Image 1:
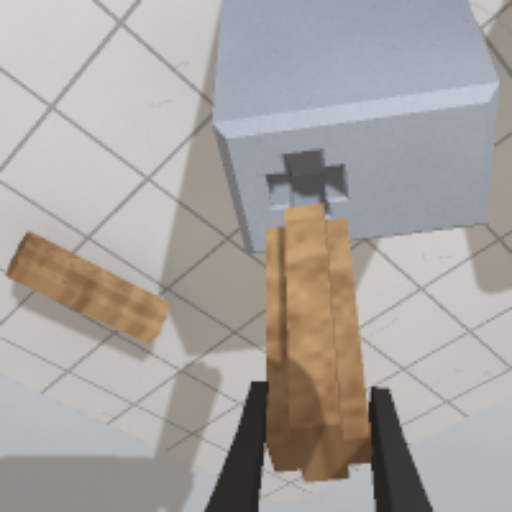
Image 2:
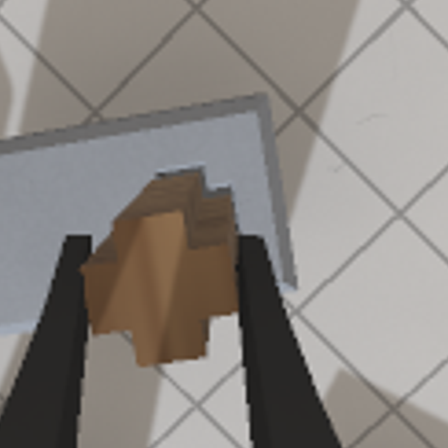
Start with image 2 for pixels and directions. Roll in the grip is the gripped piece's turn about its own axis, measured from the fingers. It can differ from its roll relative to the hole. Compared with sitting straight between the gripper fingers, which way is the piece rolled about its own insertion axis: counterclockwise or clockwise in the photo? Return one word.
counterclockwise
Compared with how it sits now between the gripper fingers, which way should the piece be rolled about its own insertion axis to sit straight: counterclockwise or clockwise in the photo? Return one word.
clockwise
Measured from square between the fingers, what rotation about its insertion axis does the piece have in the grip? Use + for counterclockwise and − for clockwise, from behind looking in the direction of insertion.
9.9°
